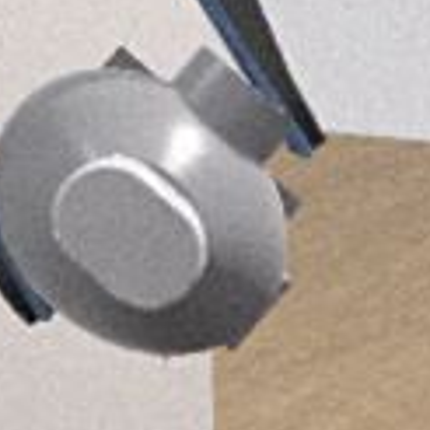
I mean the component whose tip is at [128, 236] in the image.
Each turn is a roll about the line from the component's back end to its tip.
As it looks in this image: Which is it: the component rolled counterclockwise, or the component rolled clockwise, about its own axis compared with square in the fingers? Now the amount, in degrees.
Counterclockwise, 17.1 degrees

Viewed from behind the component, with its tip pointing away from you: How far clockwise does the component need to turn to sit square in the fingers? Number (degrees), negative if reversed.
-17.1

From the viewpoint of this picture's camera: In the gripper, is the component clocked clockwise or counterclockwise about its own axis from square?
Counterclockwise

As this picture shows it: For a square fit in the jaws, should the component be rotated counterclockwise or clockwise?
Clockwise
